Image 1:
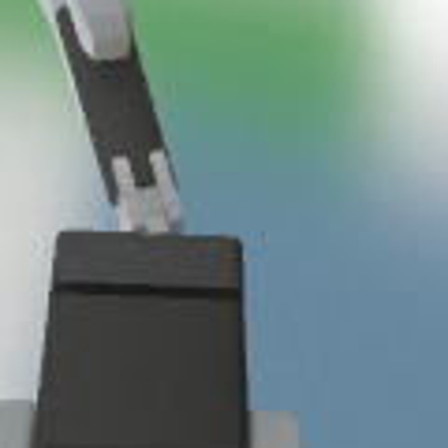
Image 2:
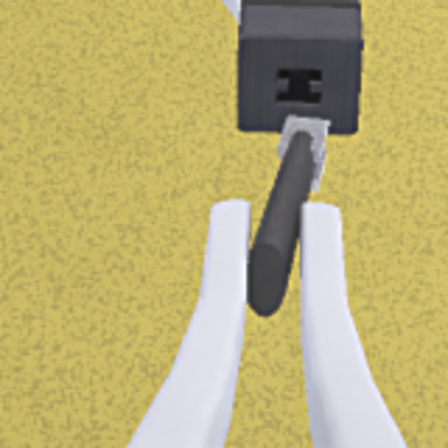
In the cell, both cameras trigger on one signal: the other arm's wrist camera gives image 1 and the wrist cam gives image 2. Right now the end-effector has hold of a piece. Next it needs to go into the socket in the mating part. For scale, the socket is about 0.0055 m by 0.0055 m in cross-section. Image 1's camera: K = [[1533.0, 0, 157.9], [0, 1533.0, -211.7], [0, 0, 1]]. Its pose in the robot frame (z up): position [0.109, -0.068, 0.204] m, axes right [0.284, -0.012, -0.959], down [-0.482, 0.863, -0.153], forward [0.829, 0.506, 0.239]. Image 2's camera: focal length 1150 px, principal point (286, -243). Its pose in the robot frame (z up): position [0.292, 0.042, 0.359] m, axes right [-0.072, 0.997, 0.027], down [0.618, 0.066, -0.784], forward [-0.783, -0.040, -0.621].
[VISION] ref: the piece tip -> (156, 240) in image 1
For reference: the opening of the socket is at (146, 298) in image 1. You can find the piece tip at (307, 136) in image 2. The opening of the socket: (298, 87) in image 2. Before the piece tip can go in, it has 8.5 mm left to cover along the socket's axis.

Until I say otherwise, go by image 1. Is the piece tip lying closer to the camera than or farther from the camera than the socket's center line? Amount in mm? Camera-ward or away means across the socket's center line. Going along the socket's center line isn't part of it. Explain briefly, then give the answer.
Image 1: tip at (156, 240), socket at (146, 298)
Image 2: tip at (307, 136), socket at (298, 87)
Let g be the gap along the axis, d the offset away from image 1's camera, and s the offset to the right in image 1
s ≈ 0.7 mm
In image 1 it looks 5.3 mm out along the axis: 0.72 g - 0.7 d = 5.3
In image 2 it looks 1.1 mm across the axis (right is positive): 1.0 d - 0.03 s = 1.1
Solving: g = 8.5 mm, d = 1.1 mm
Answer: 1.1 mm farther
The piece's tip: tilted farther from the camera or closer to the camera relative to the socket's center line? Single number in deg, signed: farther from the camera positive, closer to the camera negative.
9
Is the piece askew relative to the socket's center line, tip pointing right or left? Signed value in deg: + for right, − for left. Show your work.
Tip at (156, 240)
20 mm back along its center line: (112, 85)
If it were straight, that would be at (161, 104)
The difference has a component of 49.7 px left
At about 9.46 px/mm, that's 49.7 / 9.46 = 5.3 mm
Its tail end leans asin(5.3 / 20) = 15° that way, so its tip points right
Answer: 15
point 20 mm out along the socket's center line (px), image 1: (152, 149)
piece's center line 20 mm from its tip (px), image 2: (282, 220)
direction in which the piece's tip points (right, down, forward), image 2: [0.15, -0.13, 0.98]
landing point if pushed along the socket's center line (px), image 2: (307, 91)
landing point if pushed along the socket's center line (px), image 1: (154, 308)
